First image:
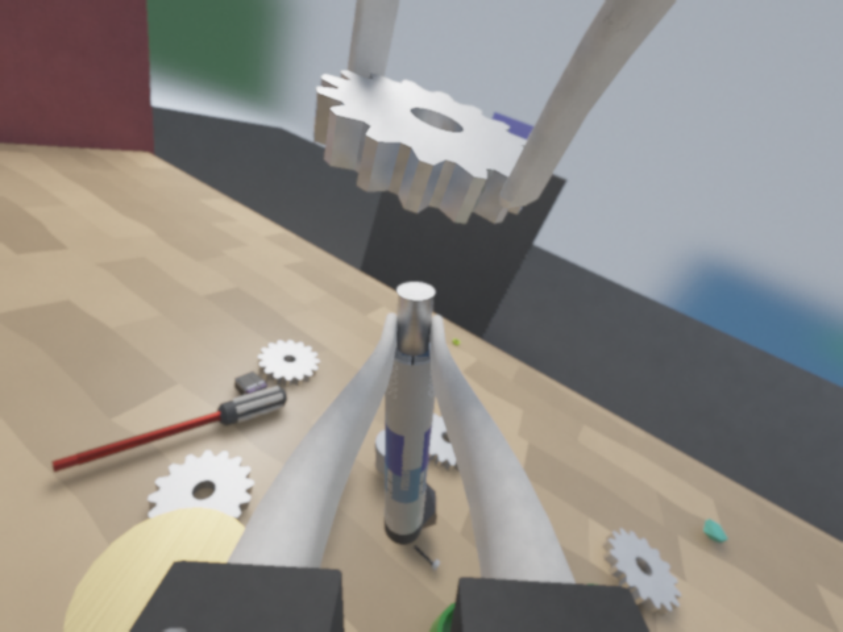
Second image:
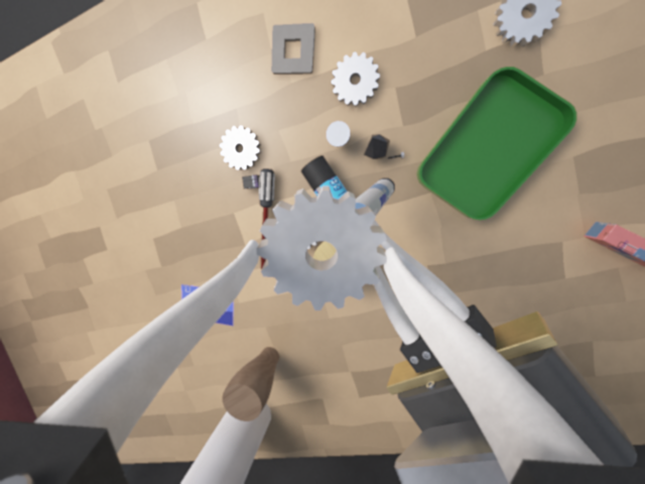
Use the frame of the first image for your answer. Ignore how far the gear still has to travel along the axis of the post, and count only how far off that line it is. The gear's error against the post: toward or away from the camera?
Away
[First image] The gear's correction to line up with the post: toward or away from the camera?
Toward
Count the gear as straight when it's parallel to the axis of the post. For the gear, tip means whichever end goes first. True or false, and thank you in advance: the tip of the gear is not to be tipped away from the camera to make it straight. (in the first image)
True
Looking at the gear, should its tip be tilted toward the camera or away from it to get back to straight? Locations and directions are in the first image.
toward
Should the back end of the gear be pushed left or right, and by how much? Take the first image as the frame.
Left, 15°
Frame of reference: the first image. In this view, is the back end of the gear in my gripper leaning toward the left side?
No
